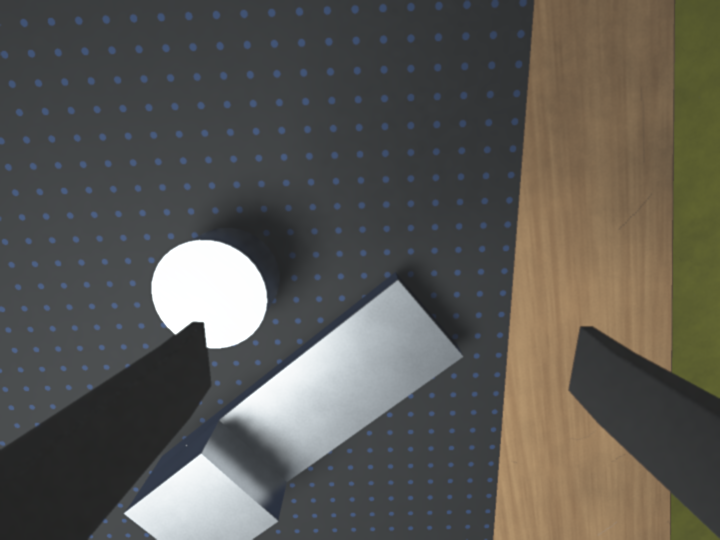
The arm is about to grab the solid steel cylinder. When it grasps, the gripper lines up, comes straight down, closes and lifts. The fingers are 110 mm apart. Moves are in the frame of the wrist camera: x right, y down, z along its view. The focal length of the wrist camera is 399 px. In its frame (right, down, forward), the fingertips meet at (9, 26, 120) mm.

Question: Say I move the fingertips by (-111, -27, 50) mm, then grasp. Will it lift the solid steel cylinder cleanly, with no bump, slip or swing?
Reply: No

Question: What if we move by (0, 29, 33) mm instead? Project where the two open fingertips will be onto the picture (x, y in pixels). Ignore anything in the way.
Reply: (240, 412) and (527, 416)

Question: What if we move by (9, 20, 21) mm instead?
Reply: (255, 397) and (565, 401)

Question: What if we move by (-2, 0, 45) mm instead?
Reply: (244, 331) and (510, 334)

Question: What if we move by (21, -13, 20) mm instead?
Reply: (290, 305) and (602, 309)

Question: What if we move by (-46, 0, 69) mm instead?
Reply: (165, 323) and (398, 326)

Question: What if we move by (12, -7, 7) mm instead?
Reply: (254, 328) and (600, 332)

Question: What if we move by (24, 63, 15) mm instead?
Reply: (297, 531) and (622, 535)
